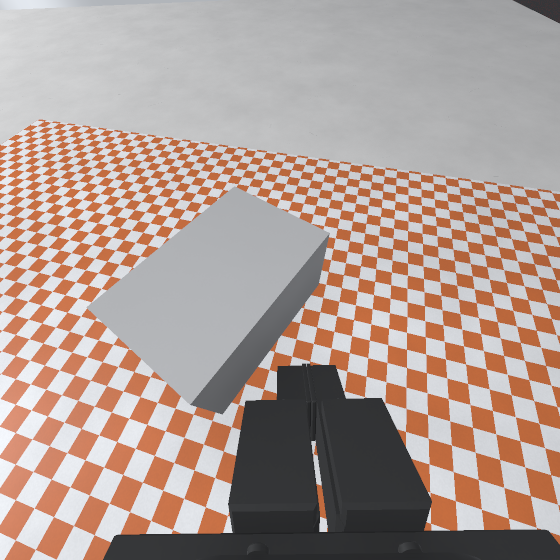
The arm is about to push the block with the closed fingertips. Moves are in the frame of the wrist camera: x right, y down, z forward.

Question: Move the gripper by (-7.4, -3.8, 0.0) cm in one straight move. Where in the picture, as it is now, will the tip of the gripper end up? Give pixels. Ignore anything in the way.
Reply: (152, 304)

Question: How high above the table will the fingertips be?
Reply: 3.7 cm

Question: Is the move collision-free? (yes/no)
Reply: no
